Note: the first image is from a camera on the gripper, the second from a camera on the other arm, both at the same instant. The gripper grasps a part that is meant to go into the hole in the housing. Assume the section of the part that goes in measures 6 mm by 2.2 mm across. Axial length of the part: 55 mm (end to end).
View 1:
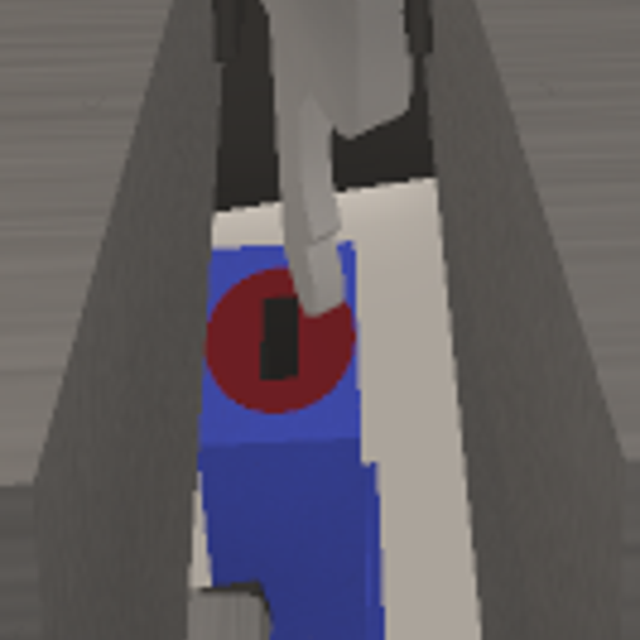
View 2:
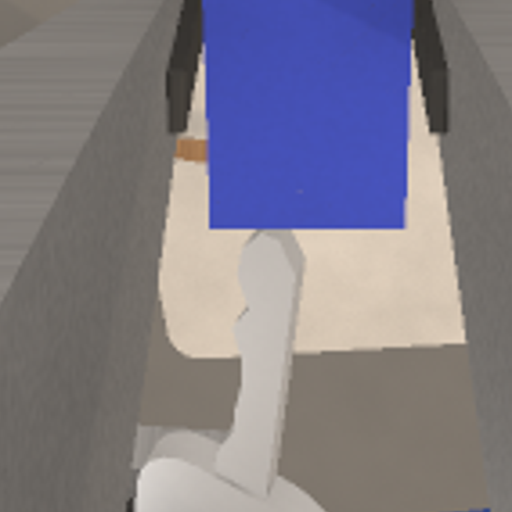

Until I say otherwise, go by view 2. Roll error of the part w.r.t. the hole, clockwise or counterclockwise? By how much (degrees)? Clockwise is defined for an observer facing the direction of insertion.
counterclockwise, 25°

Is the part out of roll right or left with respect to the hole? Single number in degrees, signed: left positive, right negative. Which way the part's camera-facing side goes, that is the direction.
25

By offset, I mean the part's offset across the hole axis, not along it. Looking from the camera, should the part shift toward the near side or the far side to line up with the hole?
Near side

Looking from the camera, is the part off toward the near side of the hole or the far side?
Far side

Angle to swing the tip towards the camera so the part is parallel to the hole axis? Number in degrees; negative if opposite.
-1
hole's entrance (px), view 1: (279, 337)
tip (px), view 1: (315, 298)
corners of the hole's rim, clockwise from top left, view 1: (262, 297), (298, 296), (298, 378), (260, 380)
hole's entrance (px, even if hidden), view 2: (307, 174)
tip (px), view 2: (275, 228)
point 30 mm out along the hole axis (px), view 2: (307, 427)
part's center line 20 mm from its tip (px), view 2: (255, 387)
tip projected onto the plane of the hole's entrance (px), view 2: (274, 148)
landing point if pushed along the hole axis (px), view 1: (319, 373)
